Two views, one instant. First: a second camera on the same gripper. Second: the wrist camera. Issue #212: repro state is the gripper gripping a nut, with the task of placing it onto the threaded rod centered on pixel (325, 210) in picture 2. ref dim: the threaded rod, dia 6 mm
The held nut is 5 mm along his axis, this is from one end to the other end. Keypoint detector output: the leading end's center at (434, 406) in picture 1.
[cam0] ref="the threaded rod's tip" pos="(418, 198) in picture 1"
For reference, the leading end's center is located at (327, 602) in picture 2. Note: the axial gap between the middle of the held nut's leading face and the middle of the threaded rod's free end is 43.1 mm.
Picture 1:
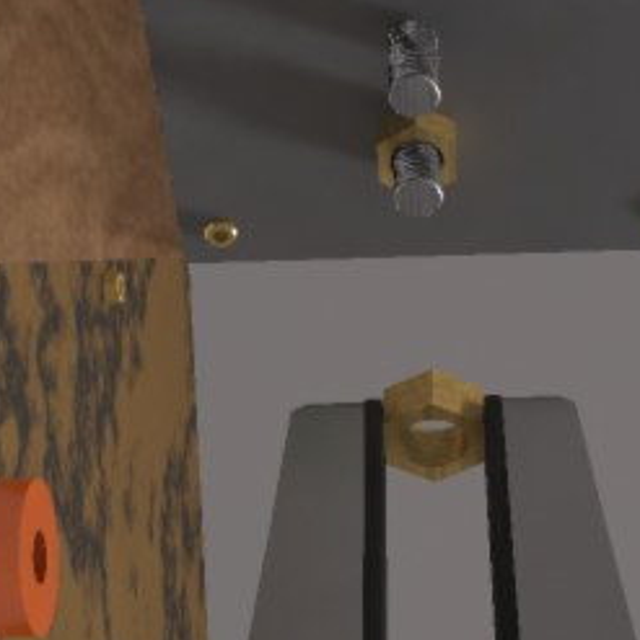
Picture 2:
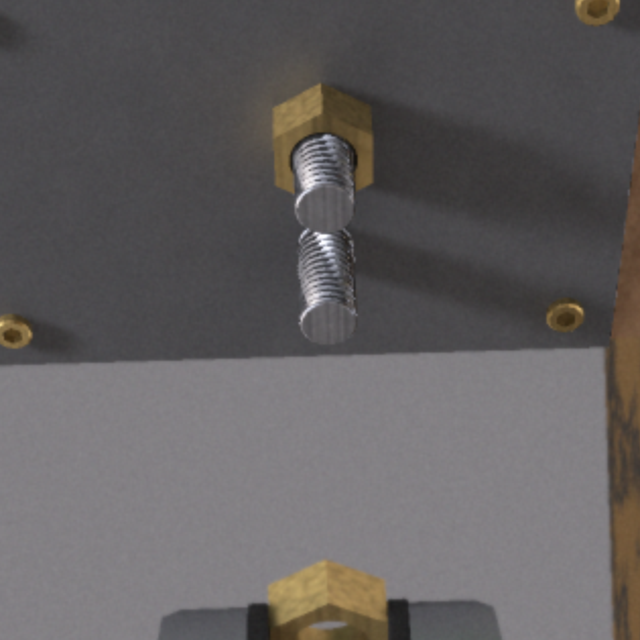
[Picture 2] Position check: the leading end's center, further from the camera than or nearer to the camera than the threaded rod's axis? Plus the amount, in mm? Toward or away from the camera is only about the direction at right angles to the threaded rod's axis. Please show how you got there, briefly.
Picture 2: leading end at (327, 602), threaded rod at (325, 210)
Picture 1: leading end at (434, 406), threaded rod at (418, 198)
Let g be the gap along the axis, d the offset away from picture 2's camera, and s the offset to the right in picture 2
s ≈ -1.1 mm
In picture 2 it looks 31.7 mm out along the axis: 0.62 g + 0.79 d = 31.7
In picture 1 it looks 20.3 mm out along the axis: 0.59 g - 0.81 d + 0.01 s = 20.3
Solving: g = 43.1 mm, d = 6.3 mm
Final answer: 6.3 mm further
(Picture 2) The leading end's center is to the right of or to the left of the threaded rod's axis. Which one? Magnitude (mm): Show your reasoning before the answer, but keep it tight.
Leading end at (327, 602), threaded rod at (325, 210)
Gap along the axis ≈ 43.1 mm
Pushed straight on, it lands at (315, 263)
Its miss has a component of 11.4 px to the left
Scale that way ≈ 10.36 px/mm
Offset = 11.4 / 10.36 = 1.1 mm
Final answer: 1.1 mm left
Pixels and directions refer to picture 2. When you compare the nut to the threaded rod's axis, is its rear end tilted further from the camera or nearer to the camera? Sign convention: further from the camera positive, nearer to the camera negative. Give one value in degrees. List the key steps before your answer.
If it were straight, the nut would be seen about 50° from end-on
It's seen about 48° from end-on
Its rear end leans 50 - 48 = 2° nearer to the camera, so its leading end points further from the camera
Final answer: -2
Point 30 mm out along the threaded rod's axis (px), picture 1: (422, 365)
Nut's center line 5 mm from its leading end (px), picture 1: (434, 443)
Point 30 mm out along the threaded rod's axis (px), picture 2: (334, 435)
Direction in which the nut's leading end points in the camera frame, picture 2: [-0.06, -0.77, 0.64]
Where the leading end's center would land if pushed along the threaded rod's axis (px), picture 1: (425, 154)
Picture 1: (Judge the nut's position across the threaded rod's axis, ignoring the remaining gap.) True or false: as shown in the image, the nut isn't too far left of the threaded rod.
True
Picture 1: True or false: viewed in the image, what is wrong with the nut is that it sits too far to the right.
True
